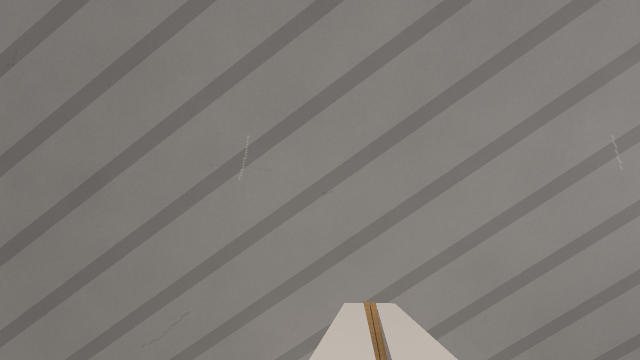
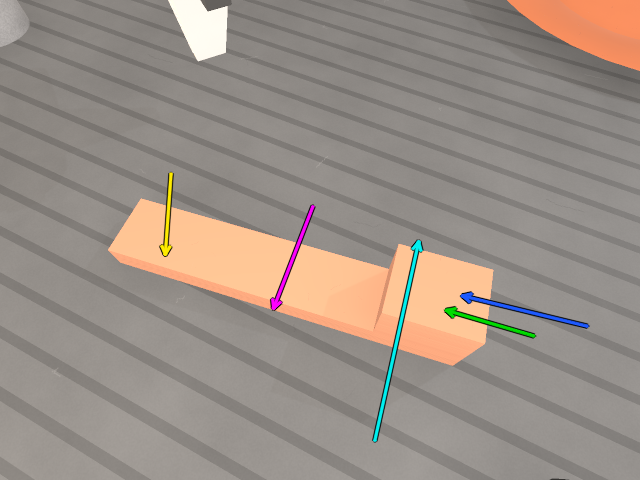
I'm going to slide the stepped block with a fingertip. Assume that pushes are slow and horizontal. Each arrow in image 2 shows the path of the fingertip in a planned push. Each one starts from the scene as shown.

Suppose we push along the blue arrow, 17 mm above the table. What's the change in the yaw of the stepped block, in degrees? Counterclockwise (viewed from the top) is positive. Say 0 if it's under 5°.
0

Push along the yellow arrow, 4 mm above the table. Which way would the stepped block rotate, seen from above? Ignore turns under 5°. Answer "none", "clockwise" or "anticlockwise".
anticlockwise

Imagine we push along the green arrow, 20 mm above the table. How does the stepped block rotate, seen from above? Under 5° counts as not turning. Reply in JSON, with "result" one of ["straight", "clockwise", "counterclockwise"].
{"result": "straight"}
